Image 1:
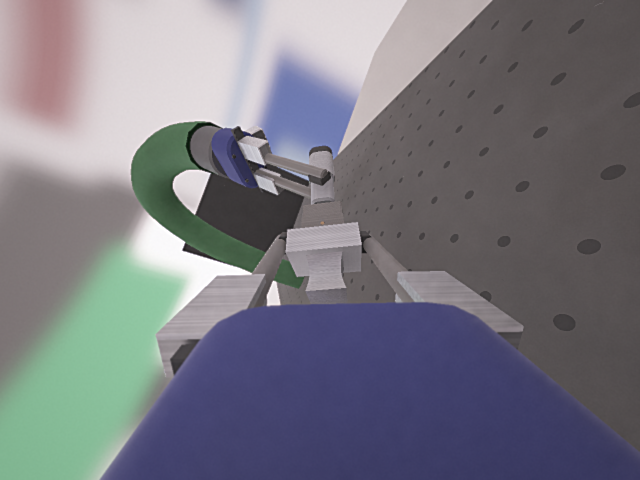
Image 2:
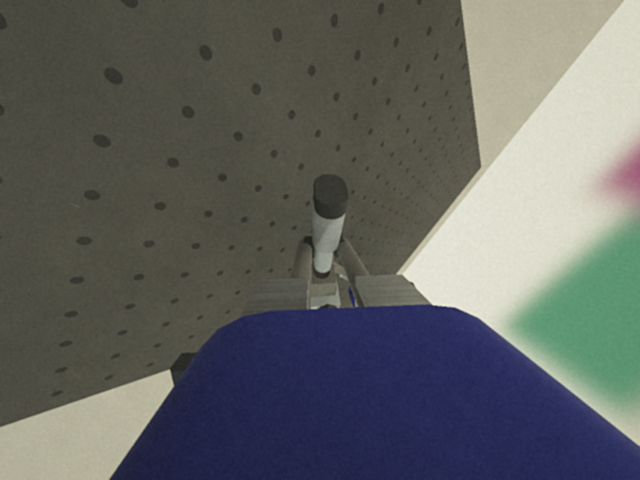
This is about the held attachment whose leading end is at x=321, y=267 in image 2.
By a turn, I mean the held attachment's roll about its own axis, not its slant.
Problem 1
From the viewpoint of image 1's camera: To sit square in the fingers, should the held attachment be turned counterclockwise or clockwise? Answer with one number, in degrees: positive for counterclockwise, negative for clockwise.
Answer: -8
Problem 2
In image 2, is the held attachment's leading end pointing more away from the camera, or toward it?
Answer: Toward
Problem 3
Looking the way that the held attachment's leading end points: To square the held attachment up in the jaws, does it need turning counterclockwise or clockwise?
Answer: Clockwise
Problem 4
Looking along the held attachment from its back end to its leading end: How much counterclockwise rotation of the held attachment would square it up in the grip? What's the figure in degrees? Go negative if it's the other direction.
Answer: -8
